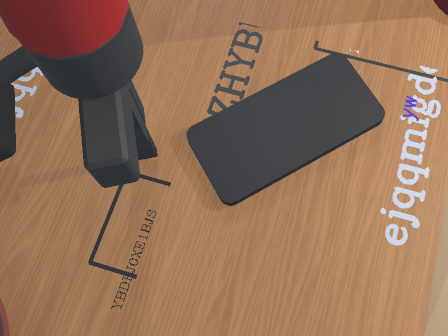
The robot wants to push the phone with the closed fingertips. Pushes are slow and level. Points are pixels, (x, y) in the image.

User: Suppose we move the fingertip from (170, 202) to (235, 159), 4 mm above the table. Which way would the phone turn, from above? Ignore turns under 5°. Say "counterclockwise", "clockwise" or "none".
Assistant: none
